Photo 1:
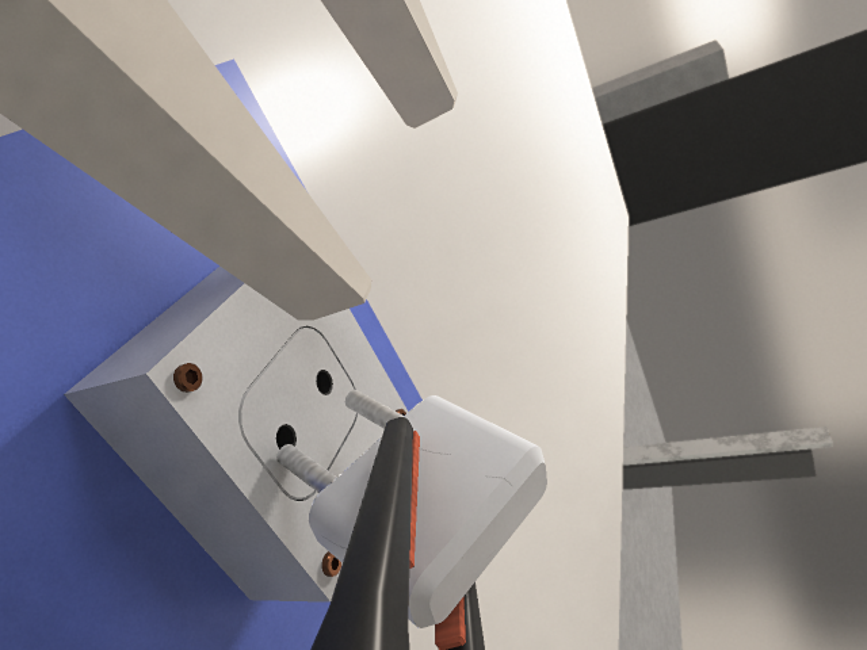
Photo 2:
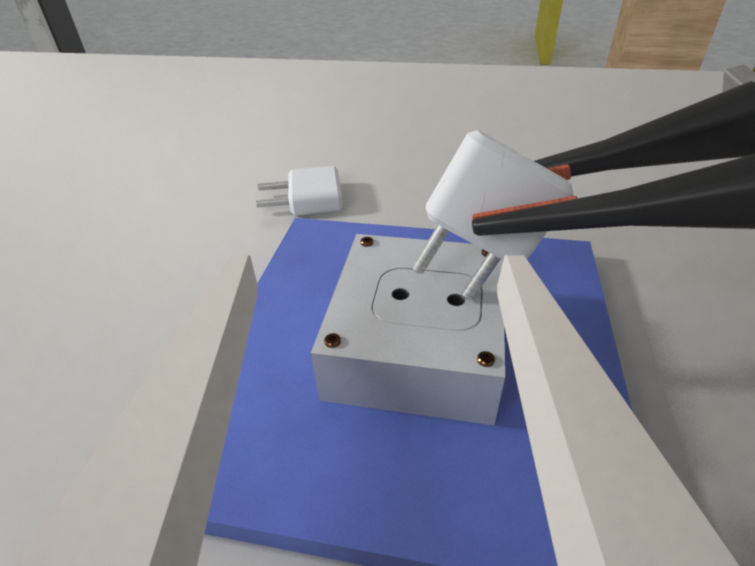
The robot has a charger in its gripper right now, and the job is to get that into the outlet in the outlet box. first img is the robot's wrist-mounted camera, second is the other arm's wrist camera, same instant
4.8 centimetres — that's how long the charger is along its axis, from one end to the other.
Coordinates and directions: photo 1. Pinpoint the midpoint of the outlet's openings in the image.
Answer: x=306, y=408

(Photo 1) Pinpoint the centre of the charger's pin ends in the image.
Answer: x=319, y=424

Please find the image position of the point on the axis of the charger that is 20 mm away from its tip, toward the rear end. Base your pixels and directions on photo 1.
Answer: x=381, y=464

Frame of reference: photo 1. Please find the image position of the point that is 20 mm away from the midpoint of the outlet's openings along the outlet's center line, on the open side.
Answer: x=379, y=396

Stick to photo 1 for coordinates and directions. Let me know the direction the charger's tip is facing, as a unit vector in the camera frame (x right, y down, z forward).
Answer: [-0.74, -0.29, 0.61]

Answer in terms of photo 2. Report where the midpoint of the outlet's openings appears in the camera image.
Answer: x=427, y=296

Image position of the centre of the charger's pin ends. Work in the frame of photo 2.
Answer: x=442, y=284

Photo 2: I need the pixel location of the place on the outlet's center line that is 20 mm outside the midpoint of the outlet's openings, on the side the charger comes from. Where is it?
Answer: x=430, y=249

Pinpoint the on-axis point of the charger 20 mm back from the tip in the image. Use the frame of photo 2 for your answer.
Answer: x=474, y=234

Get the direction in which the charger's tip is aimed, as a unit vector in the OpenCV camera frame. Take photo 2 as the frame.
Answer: [-0.45, 0.79, 0.42]

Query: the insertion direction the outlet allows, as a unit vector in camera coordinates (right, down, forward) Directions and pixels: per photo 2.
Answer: [0.03, 0.76, 0.65]

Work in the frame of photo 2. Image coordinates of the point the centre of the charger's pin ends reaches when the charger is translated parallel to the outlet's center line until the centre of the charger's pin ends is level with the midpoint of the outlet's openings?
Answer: x=441, y=295

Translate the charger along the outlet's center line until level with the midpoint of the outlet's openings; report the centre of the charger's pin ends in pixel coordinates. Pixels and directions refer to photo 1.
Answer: x=301, y=427

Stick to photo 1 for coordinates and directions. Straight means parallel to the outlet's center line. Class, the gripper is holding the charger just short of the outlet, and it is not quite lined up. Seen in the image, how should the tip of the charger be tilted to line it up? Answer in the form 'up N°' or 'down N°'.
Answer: down 29°

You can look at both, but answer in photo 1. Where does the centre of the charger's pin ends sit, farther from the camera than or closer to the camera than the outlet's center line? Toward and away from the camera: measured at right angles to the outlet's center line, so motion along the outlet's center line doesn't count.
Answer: closer

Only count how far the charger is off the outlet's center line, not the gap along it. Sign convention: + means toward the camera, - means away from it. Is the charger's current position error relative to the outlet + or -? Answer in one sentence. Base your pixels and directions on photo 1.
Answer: The error is +.

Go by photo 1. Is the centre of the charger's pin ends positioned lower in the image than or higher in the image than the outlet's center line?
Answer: lower

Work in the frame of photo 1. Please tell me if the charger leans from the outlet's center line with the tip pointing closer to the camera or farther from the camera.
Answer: farther

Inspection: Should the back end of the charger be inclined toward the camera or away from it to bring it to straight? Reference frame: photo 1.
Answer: The back end should be inclined 12° away from the camera.

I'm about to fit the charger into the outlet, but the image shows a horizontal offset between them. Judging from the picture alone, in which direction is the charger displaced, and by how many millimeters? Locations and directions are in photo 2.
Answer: Right, 4 mm.

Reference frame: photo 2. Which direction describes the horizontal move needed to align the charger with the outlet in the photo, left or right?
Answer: Left
